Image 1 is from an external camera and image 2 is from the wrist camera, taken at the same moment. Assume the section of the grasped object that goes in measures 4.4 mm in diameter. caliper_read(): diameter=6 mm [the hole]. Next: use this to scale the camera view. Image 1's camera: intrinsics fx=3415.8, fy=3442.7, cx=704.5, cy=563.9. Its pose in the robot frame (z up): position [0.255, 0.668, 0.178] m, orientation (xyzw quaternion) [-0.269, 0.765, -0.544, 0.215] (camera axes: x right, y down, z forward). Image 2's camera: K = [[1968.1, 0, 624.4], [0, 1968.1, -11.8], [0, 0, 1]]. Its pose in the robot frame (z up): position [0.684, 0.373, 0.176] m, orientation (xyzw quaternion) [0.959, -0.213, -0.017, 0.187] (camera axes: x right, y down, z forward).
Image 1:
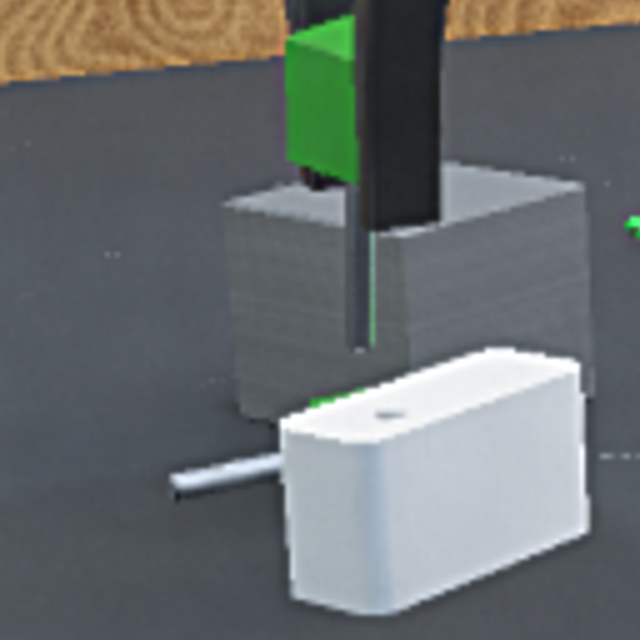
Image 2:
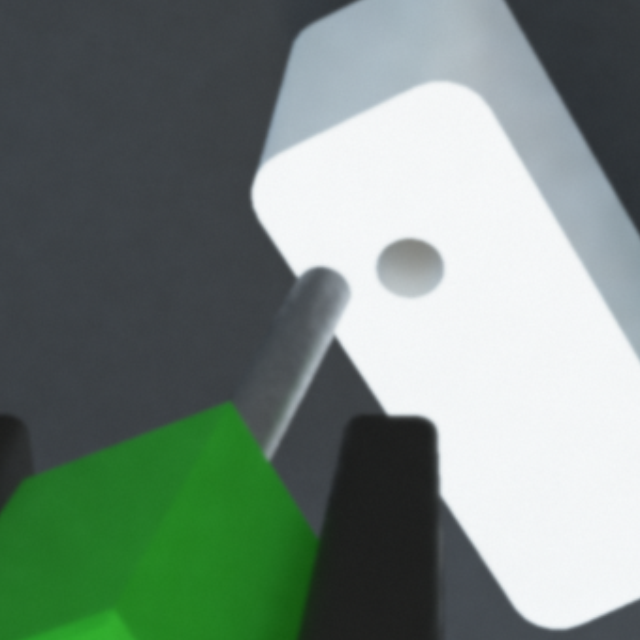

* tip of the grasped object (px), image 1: [359, 347]
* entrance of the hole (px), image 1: [388, 414]
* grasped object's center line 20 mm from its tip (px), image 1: [360, 227]
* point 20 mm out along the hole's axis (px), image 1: [380, 292]
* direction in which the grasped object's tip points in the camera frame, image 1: [-0.05, 0.88, 0.46]
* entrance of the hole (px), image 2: [410, 268]
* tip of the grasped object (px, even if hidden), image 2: [325, 287]
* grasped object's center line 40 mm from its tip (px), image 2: [139, 633]
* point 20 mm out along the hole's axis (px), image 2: [396, 400]
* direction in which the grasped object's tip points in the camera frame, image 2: [0.13, -0.37, 0.92]
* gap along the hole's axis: 13.3 mm
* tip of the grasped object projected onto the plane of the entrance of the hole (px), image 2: [340, 207]
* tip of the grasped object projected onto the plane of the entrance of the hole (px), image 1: [365, 428]
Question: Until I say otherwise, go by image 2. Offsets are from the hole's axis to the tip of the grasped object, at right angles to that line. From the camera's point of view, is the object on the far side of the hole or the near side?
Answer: The near side
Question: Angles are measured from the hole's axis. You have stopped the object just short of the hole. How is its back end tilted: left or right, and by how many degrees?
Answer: Left, 10.2°
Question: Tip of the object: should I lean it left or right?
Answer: Left.
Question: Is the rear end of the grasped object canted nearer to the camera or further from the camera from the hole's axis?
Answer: further
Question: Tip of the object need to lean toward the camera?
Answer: No
